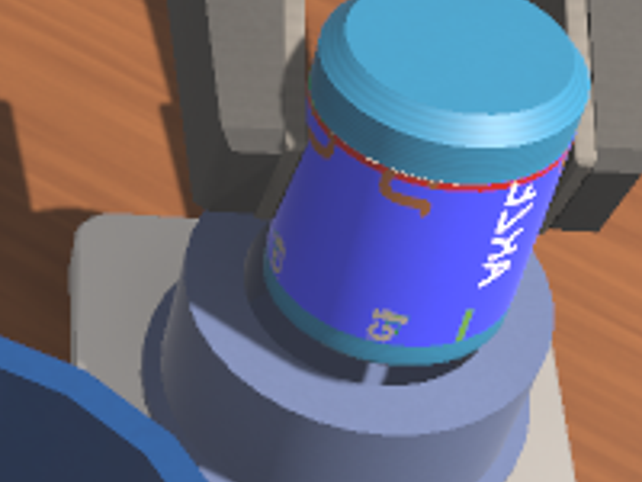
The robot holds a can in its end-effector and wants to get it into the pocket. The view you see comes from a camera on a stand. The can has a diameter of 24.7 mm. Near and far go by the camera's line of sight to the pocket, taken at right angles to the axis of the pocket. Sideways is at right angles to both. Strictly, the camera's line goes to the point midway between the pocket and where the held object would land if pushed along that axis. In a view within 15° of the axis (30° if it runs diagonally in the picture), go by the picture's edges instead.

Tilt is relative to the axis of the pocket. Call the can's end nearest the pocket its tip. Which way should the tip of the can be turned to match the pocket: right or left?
Left
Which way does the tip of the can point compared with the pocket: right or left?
Right
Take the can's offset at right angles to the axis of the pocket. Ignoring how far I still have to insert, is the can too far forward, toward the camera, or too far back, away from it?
It's too far forward.
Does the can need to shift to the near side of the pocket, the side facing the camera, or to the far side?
far
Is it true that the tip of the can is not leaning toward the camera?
No
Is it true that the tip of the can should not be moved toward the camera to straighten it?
Yes
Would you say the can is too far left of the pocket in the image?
No
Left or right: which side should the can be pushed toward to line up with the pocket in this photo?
left
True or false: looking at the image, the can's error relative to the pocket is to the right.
True
